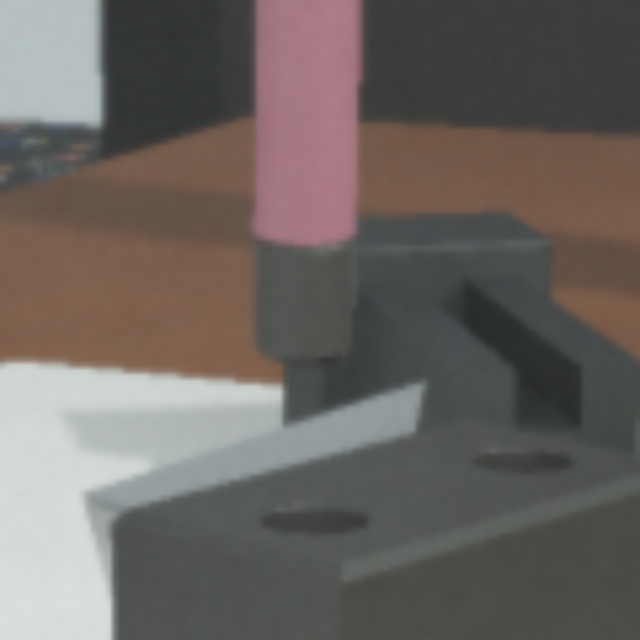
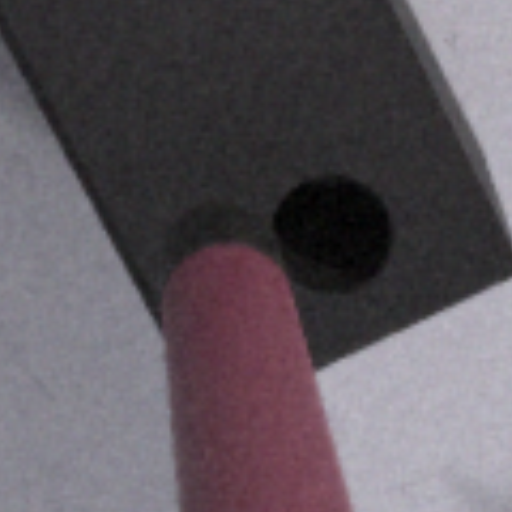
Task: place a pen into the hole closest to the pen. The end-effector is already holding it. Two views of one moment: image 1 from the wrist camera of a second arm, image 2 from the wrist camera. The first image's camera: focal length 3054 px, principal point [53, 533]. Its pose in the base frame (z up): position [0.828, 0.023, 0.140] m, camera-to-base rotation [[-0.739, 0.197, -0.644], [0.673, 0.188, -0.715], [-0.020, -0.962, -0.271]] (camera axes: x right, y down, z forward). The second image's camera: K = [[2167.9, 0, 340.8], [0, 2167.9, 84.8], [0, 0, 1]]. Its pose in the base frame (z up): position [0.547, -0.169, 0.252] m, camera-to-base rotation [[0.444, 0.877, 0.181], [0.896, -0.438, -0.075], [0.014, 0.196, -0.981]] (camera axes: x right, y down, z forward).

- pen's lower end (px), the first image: [302, 352]
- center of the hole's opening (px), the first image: [314, 519]
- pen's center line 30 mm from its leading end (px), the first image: [307, 81]
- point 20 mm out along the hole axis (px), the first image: [314, 336]
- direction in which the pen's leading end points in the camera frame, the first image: [0.01, 0.93, 0.36]
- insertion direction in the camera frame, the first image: [0.02, 0.96, 0.27]
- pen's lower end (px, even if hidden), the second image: [217, 258]
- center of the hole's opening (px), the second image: [330, 236]
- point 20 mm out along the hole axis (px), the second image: [332, 297]
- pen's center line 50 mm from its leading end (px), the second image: [259, 482]
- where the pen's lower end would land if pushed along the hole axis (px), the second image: [225, 212]
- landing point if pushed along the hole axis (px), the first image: [302, 494]

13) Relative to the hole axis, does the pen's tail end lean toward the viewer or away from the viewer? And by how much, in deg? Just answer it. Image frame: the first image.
toward, 6°

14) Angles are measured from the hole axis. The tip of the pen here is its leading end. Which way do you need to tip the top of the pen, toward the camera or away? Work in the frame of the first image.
away

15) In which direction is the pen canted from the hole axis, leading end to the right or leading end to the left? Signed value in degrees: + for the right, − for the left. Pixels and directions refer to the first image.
-1

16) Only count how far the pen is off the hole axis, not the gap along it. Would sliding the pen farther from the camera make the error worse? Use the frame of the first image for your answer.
Yes

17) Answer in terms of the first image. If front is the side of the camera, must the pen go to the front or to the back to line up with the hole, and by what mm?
To the front, 10.2 mm.

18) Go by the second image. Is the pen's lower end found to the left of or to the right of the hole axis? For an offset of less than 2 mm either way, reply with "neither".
left

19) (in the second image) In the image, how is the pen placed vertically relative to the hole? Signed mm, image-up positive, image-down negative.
+2.4 mm

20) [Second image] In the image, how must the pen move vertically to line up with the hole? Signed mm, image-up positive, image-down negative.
-2.4 mm
